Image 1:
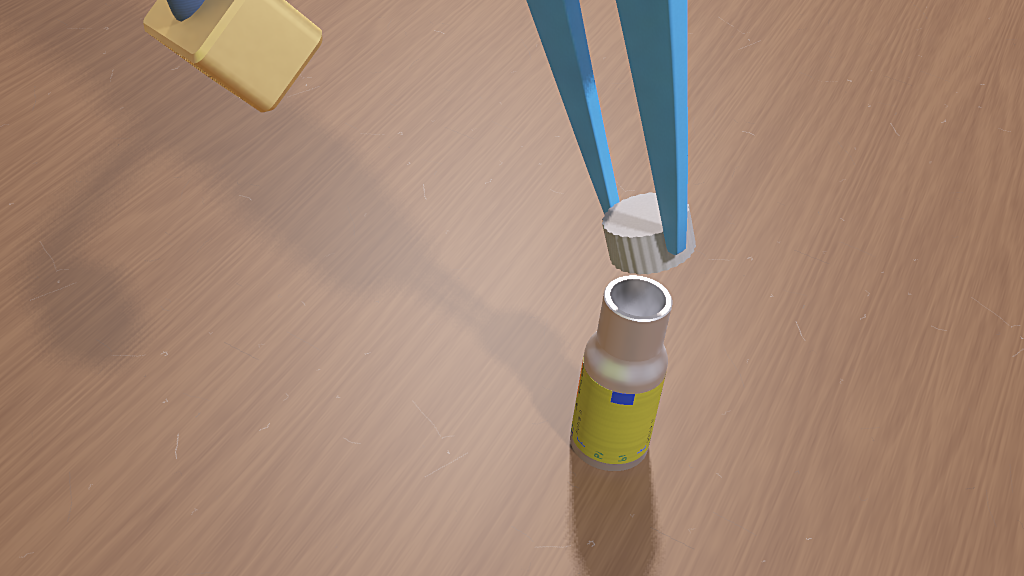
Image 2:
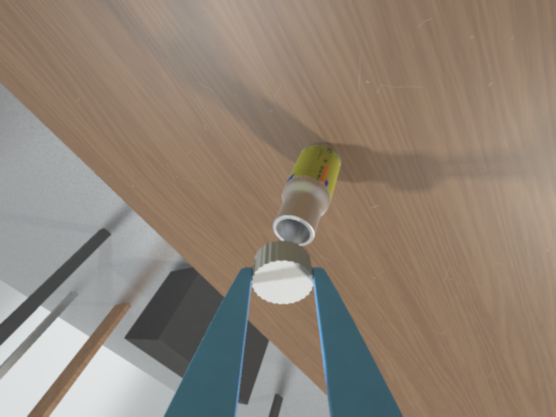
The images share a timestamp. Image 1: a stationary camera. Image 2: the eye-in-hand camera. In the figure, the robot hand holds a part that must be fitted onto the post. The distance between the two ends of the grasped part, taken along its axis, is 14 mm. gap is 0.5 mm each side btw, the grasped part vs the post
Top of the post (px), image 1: [638, 297]
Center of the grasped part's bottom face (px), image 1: [652, 250]
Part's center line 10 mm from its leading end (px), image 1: [647, 224]
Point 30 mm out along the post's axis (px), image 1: [652, 226]
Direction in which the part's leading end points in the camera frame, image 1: [0.23, 0.83, 0.51]
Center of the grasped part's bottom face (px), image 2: [282, 262]
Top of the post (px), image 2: [293, 231]
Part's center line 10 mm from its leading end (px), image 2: [282, 277]
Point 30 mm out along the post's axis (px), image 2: [275, 277]
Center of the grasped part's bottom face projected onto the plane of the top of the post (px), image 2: [293, 234]
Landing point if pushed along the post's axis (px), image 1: [643, 295]
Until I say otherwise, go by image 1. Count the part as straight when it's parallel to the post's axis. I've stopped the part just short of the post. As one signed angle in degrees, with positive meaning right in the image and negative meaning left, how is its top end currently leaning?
-19°
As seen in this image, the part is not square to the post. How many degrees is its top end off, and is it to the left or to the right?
19 degrees, to the left
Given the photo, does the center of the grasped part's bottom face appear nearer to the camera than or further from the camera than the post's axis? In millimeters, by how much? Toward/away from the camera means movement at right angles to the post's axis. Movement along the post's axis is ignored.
2 mm further
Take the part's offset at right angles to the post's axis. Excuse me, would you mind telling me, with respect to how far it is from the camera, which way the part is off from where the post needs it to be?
Too far from the camera
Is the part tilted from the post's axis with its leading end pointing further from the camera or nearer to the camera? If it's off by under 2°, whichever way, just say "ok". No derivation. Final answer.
Nearer
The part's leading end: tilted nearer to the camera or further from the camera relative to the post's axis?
Nearer
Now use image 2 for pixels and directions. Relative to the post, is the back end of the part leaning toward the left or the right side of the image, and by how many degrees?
Toward the right side, 14 degrees
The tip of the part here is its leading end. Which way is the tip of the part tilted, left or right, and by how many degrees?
Left, 14 degrees
